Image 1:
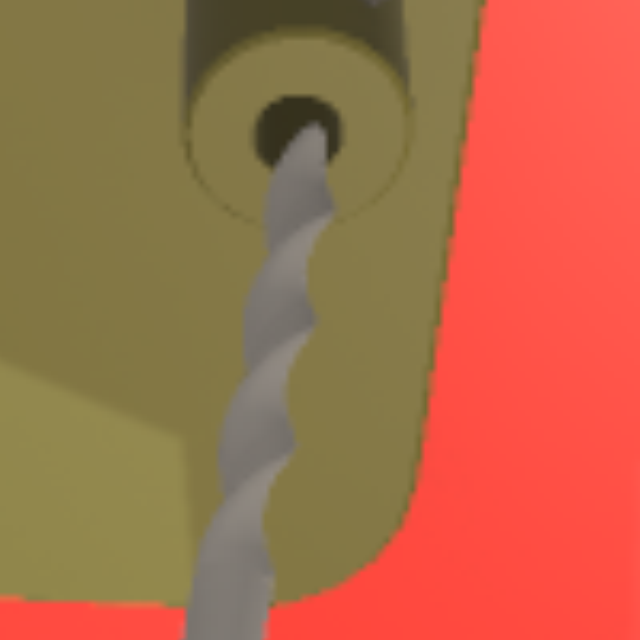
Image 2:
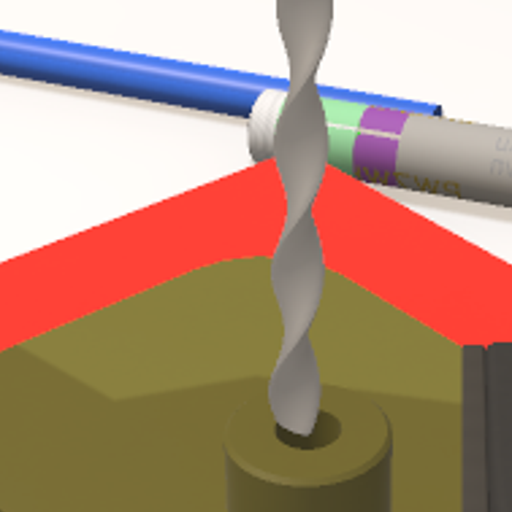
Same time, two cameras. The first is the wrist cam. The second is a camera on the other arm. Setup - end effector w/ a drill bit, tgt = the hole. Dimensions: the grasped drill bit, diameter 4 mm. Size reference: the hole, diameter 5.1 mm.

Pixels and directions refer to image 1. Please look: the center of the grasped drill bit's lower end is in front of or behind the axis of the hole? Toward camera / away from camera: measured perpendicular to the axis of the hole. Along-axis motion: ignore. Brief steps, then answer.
Image 1: leading end at (310,152), hole at (297,135)
Image 2: leading end at (293,424), hole at (308,429)
Let g be the gap along the axis, d the offset away from image 1's camera, and s the offset to the right in image 1
s ≈ 0.7 mm
In image 1 it looks 1.0 mm out along the axis: 0.51 g + 0.86 d = 1.0
In image 2 it looks 0.4 mm out along the axis: 0.8 g + 0.42 d - 0.44 s = 0.4
Solving: g = 0.4 mm, d = 0.9 mm
Answer: behind

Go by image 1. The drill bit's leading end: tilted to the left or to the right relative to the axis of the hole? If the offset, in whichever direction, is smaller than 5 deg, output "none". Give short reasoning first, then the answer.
Leading end at (310,152)
30 mm back along its center line: (245,511)
If it were straight, that would be at (323,476)
The difference has a component of 80.0 px to the left
At about 20.21 px/mm, that's 80.0 / 20.21 = 4.0 mm
Its back end leans asin(4.0 / 30) = 8° that way, so its leading end points to the right
Answer: right

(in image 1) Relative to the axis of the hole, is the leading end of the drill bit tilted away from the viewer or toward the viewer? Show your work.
If it were straight, the drill bit would be seen about 31° from end-on
It's seen about 36° from end-on
Its back end leans 36 - 31 = 5° away from the viewer, so its leading end points toward the viewer
Answer: toward
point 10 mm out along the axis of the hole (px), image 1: (301,233)
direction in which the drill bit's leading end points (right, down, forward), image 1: [0.17, -0.75, 0.64]
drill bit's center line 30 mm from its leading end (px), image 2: (303,42)
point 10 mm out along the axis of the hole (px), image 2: (306,319)
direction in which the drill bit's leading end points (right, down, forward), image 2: [-0.06, 0.92, 0.39]
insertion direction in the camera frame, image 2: [-0.04, 0.85, 0.52]
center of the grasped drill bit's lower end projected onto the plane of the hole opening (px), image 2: (293,428)
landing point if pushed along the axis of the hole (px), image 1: (310,149)
